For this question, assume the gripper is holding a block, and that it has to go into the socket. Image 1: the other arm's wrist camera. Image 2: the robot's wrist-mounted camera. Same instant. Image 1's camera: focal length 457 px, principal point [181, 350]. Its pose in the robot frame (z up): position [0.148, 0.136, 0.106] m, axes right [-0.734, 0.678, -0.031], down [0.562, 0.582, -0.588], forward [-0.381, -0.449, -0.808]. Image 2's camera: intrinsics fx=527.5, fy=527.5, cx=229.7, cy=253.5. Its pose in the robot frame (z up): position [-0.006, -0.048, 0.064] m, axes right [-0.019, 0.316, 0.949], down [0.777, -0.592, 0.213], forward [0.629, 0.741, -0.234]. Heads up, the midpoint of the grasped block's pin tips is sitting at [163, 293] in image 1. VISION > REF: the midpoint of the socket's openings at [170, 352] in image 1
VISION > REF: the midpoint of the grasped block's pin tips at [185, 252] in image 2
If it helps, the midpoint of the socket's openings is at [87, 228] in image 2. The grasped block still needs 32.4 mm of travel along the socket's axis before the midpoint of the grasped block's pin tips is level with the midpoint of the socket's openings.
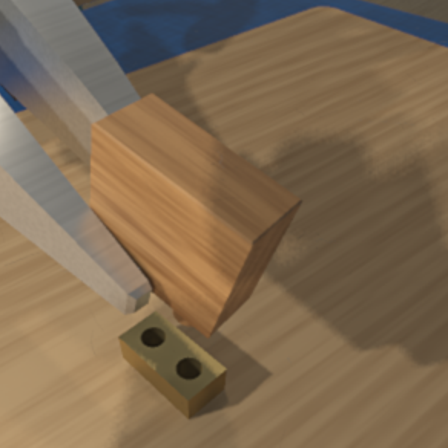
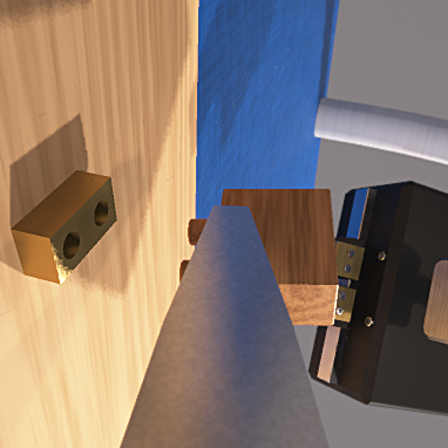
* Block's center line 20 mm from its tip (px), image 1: [176, 244]
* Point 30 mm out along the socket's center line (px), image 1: [165, 290]
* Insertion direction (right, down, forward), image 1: [0.03, 0.59, 0.81]
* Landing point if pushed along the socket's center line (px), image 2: [91, 230]
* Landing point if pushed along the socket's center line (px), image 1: [169, 360]
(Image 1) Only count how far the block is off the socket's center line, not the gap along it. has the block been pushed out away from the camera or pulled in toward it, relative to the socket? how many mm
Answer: pulled in toward the camera, 3.3 mm
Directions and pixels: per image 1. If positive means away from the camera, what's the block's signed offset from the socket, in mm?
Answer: -3.3 mm
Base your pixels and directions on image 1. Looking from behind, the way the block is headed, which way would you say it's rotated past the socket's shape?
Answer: Counterclockwise.
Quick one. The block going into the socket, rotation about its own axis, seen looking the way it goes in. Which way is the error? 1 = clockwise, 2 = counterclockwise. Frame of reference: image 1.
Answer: 2
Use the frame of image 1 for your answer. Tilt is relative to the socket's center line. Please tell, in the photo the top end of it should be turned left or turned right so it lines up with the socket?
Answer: left
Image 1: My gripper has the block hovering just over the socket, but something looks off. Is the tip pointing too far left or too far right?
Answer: Too far left.
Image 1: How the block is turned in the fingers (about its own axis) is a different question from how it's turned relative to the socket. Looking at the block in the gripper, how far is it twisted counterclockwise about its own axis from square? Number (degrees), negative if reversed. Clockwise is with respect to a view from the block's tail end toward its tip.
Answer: 7
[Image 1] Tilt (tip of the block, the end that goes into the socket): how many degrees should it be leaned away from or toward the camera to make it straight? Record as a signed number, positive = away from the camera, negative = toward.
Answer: -8°
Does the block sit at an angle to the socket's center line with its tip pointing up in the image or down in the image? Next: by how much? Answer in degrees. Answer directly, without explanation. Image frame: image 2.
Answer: 12° down
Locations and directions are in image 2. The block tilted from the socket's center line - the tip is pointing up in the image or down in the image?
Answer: Down
